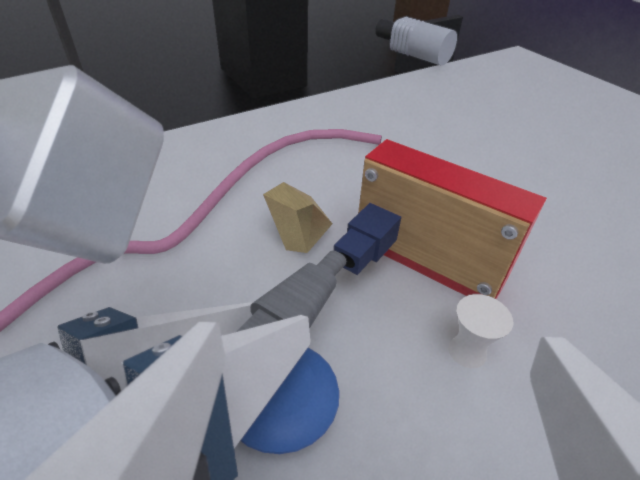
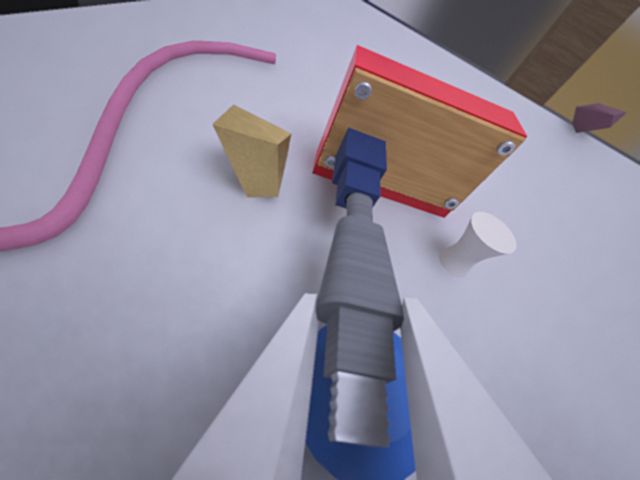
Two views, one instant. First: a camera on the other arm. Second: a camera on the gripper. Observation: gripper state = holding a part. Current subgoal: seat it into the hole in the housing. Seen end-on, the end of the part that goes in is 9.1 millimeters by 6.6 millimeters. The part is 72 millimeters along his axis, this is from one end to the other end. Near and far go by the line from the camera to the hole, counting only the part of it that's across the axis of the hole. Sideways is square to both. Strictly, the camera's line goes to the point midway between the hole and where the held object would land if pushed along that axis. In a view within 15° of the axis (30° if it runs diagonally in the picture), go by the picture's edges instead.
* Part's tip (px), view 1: [337, 257]
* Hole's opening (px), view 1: [345, 260]
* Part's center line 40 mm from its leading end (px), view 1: [281, 317]
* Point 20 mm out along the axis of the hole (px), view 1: [319, 286]
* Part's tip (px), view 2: [359, 200]
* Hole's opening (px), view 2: [357, 201]
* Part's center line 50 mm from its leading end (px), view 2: [359, 340]
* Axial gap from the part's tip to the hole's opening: 5.2 mm
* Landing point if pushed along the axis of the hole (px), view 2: [360, 190]
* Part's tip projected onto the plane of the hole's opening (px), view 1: [344, 251]
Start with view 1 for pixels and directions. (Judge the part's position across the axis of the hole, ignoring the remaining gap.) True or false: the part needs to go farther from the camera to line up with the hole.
True
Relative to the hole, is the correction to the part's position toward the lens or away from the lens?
Away from the lens
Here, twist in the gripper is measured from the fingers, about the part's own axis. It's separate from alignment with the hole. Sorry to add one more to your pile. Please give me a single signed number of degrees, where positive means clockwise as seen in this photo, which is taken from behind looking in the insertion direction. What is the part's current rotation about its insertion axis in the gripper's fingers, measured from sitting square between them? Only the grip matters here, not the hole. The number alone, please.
23
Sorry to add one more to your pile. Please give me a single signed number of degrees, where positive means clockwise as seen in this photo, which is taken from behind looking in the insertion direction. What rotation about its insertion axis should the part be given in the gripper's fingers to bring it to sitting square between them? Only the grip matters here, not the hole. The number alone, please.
-23
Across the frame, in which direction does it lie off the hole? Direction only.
left
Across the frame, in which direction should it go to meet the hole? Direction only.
right
